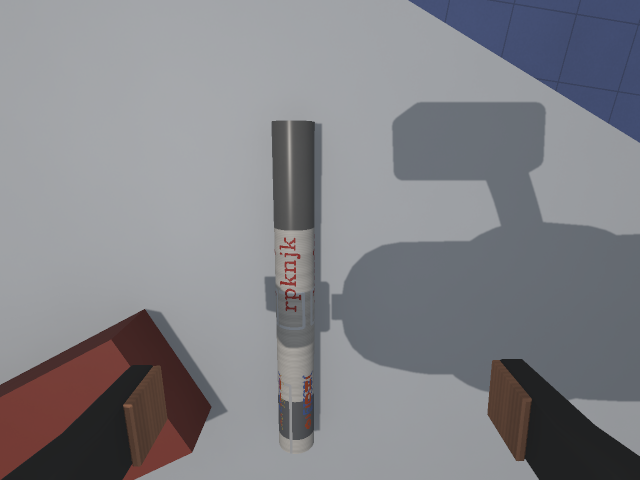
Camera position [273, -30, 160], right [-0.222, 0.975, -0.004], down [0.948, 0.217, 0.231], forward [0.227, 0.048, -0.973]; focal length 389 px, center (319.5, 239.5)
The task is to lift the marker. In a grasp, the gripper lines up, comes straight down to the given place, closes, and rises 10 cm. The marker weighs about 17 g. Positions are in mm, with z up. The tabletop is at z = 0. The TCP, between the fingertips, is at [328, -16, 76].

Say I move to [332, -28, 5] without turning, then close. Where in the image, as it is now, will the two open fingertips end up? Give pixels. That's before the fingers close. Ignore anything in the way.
[200, 290] and [387, 287]

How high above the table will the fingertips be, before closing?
5 mm

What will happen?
It's held firmly, and lifts cleanly.

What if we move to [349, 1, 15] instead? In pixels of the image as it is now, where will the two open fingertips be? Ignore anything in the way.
[258, 353] and [450, 350]

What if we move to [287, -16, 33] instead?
[232, 204] and [473, 199]

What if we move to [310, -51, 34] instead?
[117, 246] and [352, 242]

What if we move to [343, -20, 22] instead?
[205, 337] and [409, 333]

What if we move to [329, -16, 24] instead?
[219, 307] and [429, 304]
